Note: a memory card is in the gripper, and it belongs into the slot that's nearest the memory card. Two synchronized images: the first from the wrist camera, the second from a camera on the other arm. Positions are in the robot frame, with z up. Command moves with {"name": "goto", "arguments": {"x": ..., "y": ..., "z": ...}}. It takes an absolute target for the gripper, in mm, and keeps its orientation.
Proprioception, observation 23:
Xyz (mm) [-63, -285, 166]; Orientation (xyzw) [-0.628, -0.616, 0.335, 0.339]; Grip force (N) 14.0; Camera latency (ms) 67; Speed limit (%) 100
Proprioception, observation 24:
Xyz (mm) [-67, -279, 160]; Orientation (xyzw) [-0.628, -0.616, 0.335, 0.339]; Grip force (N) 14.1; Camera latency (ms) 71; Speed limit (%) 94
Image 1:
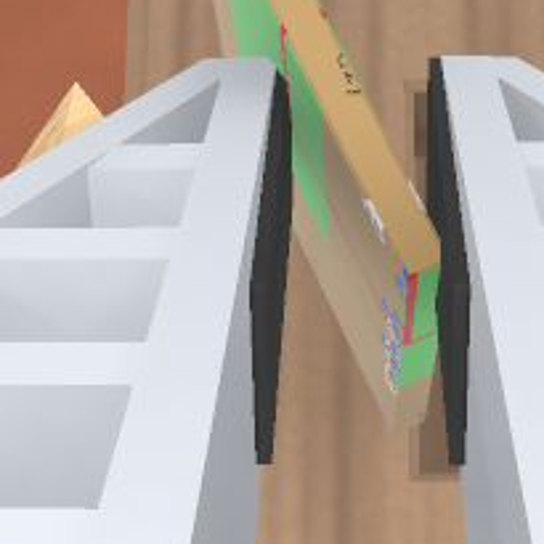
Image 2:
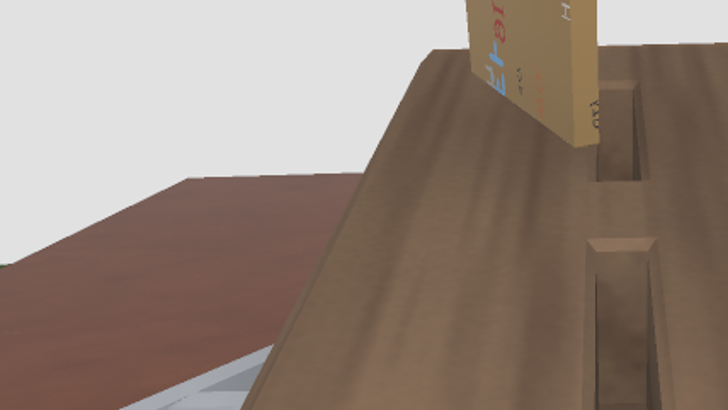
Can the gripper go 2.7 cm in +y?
{"name": "goto", "arguments": {"x": -67, "y": -252, "z": 160}}
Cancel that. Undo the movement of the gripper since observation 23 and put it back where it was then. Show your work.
Now at [-67, -279, 160]
Move by [4, -6, 6]
x: -67 + 4 = -63
y: -279 - 6 = -285
z: 160 + 6 = 166
Answer: {"name": "goto", "arguments": {"x": -63, "y": -285, "z": 166}}
